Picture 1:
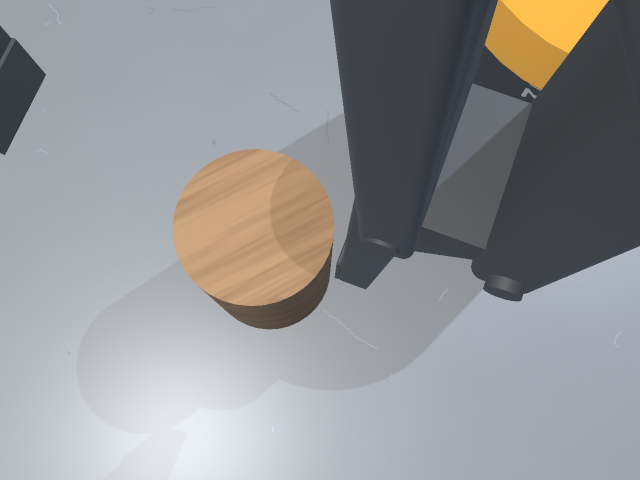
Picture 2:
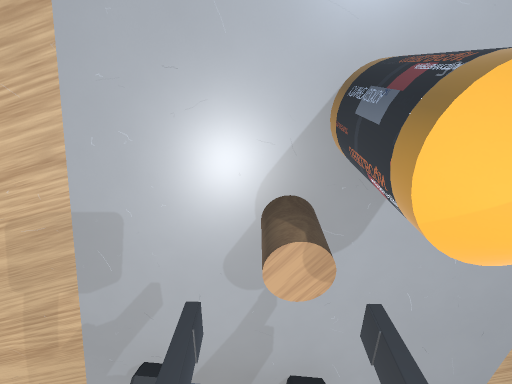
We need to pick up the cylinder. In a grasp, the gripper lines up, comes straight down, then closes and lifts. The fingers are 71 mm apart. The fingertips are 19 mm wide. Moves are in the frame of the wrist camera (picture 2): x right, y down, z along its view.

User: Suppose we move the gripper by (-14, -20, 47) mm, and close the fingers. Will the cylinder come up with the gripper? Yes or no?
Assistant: No

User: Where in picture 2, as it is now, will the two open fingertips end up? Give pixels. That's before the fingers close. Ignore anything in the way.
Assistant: (192, 250) and (310, 252)

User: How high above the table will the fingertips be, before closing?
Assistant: 38 mm
